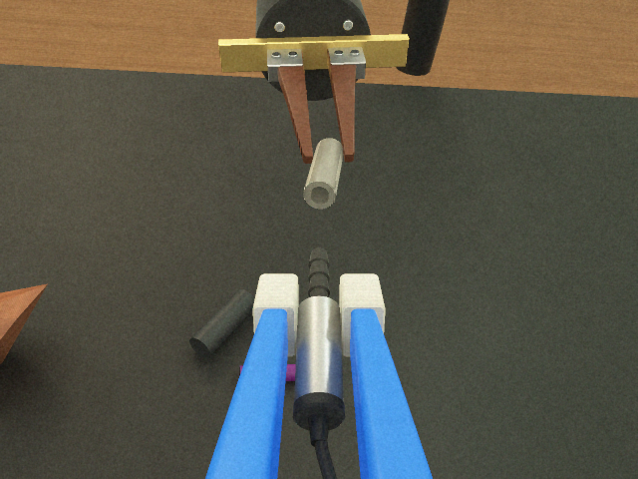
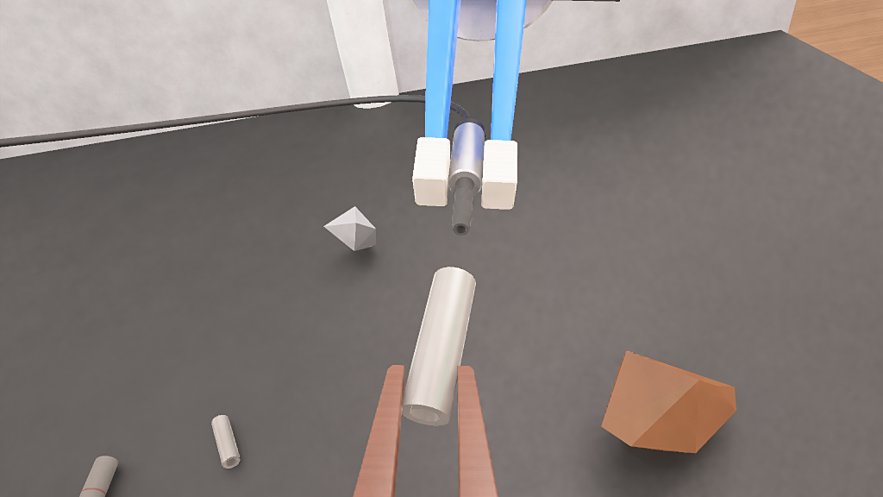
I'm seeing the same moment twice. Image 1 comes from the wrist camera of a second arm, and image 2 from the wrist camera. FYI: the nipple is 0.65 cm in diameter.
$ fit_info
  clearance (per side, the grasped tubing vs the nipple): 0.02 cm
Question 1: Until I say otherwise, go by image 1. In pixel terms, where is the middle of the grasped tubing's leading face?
(319, 195)
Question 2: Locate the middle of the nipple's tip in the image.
(318, 253)
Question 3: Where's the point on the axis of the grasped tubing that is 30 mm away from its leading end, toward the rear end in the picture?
(327, 159)
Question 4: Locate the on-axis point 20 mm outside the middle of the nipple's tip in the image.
(318, 214)
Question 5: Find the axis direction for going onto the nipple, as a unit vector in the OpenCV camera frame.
[0.00, 0.65, -0.76]
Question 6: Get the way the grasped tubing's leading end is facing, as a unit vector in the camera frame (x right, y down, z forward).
[-0.11, 0.54, -0.83]
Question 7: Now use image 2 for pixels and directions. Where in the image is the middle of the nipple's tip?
(460, 229)
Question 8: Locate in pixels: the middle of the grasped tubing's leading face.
(455, 279)
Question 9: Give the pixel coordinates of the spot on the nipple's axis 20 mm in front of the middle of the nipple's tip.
(456, 275)
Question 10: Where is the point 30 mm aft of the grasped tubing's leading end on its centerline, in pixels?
(432, 381)
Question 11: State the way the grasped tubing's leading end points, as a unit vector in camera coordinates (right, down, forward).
[0.20, -0.76, 0.61]
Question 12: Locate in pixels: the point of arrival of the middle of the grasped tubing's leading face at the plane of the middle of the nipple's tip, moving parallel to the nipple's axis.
(460, 218)
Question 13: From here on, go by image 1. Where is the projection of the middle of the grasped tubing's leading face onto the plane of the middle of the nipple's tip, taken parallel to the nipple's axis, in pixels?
(319, 243)
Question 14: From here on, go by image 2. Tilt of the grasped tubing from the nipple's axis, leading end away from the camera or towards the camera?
towards
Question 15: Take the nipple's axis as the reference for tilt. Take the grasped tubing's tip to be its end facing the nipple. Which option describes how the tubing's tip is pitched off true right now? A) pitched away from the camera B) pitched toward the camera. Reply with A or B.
B
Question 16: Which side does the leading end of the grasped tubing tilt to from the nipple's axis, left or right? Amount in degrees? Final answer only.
right, 6°
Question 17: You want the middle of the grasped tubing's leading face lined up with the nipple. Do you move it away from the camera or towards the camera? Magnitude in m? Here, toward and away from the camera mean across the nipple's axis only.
away, 0.0043 m
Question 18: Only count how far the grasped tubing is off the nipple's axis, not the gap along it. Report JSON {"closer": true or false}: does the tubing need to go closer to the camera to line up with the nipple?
{"closer": false}
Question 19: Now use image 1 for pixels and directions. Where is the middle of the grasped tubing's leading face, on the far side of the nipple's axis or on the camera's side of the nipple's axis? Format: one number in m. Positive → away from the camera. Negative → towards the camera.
-0.0043
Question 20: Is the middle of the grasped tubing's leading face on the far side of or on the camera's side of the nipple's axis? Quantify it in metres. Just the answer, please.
camera's side, 0.0043 m
